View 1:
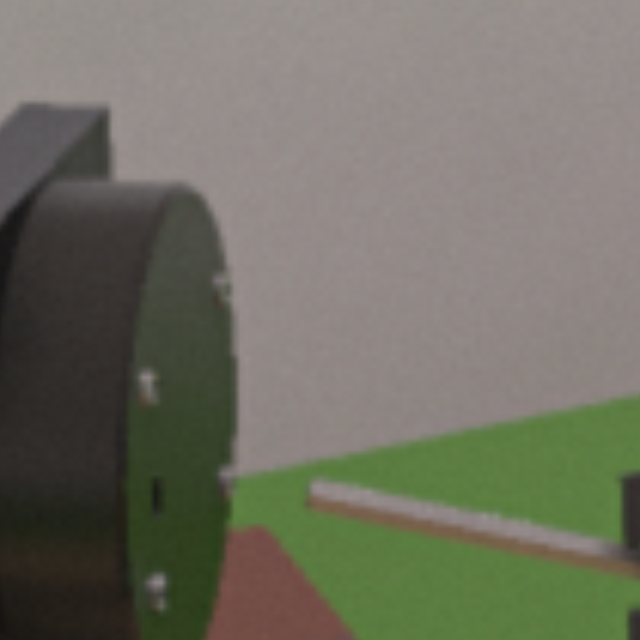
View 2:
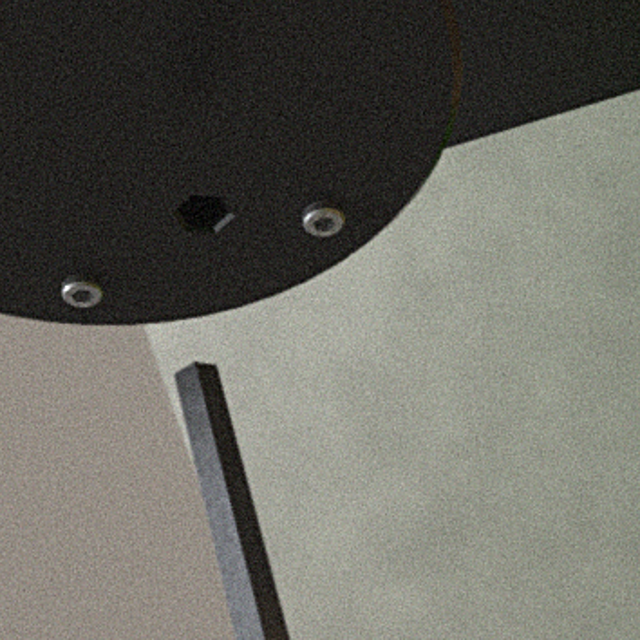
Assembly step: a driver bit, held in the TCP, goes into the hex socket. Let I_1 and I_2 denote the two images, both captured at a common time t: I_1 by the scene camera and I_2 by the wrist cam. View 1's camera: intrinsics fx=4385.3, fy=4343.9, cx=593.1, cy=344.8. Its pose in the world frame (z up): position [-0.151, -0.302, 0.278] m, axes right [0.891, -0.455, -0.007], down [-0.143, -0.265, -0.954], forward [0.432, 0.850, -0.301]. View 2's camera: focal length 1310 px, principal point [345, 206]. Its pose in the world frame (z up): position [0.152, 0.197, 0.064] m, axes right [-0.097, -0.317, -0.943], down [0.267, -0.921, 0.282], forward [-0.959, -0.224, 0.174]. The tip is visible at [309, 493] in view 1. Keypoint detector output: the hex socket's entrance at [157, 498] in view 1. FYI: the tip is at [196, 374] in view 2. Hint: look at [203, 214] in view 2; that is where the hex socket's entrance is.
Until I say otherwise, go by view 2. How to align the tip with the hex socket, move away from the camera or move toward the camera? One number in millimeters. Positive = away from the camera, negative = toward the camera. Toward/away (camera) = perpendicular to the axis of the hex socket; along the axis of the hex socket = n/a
-0.3

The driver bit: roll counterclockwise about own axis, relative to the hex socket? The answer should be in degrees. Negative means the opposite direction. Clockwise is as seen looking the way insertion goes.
-18.8

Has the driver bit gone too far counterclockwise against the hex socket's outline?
No

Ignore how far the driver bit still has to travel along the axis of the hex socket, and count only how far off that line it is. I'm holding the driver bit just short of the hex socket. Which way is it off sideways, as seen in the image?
Left.

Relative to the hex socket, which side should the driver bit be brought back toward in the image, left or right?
Right

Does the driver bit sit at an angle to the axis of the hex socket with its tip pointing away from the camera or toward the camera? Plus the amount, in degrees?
away, 4.2°

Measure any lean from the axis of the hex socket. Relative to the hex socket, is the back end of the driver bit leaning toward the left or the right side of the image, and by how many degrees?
Toward the right side, 9.7 degrees

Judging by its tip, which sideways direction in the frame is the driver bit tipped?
Left
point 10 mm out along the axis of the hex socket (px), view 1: [237, 501]
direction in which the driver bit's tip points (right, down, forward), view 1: [-0.98, -0.21, 0.07]
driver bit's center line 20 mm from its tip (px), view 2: [244, 569]
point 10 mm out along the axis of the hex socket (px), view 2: [206, 294]
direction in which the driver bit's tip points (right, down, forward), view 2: [-0.27, -0.68, 0.69]
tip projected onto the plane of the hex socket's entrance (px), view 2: [191, 216]
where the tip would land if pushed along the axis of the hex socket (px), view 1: [157, 488]

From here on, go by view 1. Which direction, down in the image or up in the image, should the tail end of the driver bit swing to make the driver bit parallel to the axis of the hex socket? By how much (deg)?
up, 9.9°

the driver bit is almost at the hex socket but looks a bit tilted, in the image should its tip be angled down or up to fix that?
its tip should be angled down.
